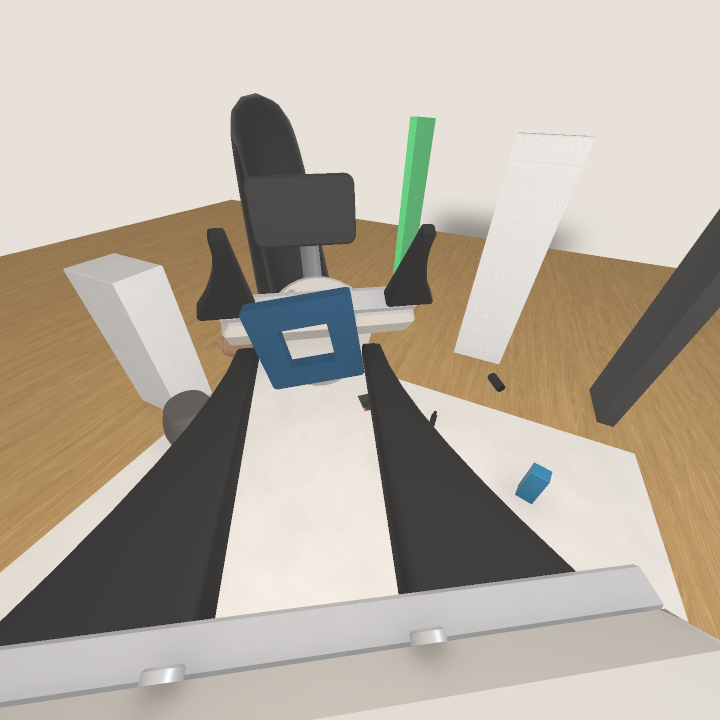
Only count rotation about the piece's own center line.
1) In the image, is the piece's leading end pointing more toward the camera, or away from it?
Away
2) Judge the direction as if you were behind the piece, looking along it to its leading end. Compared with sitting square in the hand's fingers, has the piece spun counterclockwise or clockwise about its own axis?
Counterclockwise
